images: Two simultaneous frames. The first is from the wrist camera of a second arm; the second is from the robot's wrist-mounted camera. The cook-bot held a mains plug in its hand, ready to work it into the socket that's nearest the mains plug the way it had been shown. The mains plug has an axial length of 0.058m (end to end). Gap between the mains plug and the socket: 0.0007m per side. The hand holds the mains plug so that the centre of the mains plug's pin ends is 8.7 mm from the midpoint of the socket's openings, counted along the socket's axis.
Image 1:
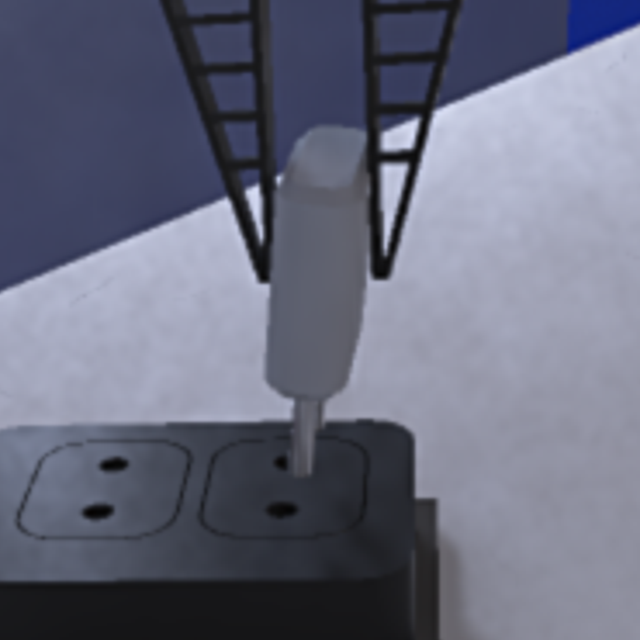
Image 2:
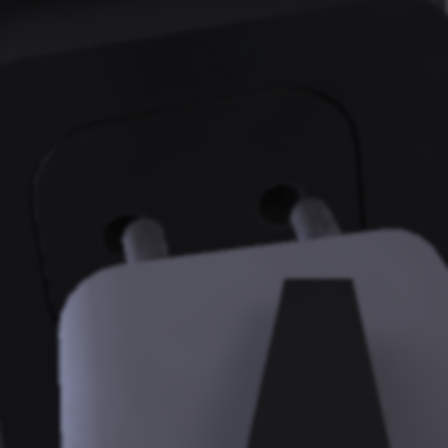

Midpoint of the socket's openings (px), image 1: (285, 485)
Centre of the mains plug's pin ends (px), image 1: (306, 450)
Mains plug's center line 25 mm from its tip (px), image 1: (316, 330)
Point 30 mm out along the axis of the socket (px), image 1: (277, 344)
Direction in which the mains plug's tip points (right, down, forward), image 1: [-0.04, 0.84, 0.54]
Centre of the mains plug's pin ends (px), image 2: (227, 224)
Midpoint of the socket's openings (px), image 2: (205, 221)
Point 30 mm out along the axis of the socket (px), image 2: (248, 385)
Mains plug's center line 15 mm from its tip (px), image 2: (248, 288)
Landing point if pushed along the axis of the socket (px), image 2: (216, 185)
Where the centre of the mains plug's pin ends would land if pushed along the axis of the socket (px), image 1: (308, 489)
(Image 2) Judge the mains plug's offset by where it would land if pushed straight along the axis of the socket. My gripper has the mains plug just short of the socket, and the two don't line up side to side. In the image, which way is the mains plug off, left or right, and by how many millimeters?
Right, 2.4 mm
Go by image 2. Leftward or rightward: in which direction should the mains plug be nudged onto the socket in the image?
Leftward
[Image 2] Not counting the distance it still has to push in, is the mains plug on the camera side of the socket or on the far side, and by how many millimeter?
On the camera side, 4.3 mm.
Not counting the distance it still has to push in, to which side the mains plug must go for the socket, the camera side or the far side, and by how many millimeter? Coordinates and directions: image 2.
To the far side, 4.3 mm.
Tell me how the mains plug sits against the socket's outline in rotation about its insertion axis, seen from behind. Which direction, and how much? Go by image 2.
Clockwise, 4 degrees
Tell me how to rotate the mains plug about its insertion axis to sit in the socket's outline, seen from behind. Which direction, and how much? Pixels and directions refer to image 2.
Counterclockwise, 4 degrees
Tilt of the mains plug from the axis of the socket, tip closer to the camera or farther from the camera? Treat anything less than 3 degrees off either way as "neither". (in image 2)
Farther
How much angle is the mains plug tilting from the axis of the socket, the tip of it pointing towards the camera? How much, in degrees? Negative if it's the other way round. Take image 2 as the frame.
-7
